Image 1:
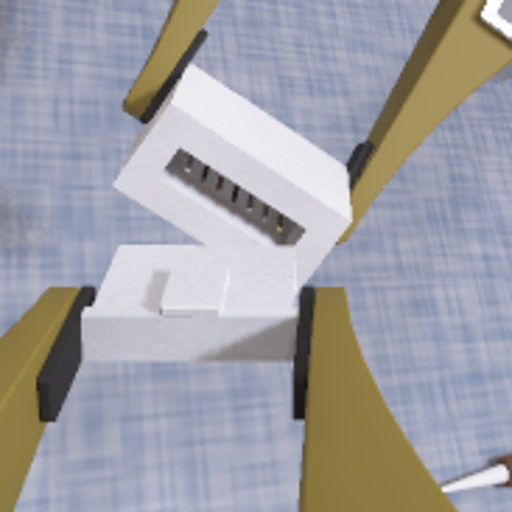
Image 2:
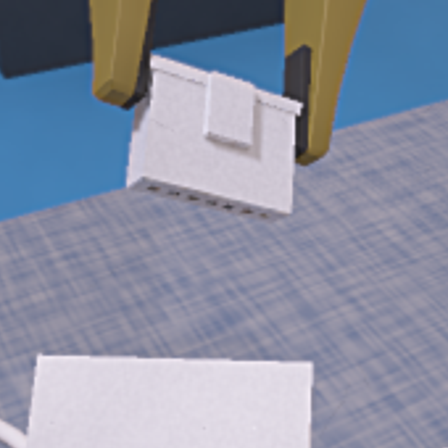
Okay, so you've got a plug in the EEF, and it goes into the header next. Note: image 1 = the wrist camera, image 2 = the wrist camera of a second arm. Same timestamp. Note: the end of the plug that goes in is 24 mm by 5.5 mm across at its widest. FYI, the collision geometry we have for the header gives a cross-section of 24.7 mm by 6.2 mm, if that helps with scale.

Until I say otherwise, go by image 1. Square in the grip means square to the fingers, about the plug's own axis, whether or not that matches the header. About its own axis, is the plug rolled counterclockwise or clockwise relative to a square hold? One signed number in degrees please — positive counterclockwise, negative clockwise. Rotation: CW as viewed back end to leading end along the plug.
-1
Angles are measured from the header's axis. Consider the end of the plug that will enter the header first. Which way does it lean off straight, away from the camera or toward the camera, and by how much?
Toward the camera, 2°
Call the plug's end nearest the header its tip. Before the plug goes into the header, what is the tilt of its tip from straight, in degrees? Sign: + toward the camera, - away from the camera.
+2°
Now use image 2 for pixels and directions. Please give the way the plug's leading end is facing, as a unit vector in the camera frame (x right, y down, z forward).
[-0.02, 0.93, -0.36]
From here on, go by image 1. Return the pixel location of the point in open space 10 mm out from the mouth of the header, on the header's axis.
(228, 230)
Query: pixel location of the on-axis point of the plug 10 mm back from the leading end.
(199, 301)
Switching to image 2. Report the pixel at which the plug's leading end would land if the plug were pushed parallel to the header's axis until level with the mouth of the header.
(198, 368)
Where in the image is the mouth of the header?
(184, 368)
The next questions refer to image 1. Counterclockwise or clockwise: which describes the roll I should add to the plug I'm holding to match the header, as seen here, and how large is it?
Clockwise, 34°.
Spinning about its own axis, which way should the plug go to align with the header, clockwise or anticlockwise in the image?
It should go clockwise.
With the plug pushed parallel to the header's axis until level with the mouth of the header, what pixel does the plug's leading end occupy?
(224, 194)
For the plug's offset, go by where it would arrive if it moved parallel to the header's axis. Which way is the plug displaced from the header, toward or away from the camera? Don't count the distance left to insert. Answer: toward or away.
toward
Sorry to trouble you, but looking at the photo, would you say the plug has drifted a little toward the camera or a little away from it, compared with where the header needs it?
toward
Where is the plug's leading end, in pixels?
(209, 263)
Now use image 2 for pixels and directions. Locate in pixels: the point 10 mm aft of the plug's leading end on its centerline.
(216, 139)
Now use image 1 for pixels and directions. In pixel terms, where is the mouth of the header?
(233, 203)
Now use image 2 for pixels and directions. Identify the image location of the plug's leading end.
(211, 202)
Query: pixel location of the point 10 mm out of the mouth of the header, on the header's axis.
(189, 296)
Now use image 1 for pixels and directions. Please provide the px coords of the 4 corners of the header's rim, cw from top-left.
(179, 147), (307, 229), (285, 258), (157, 177)
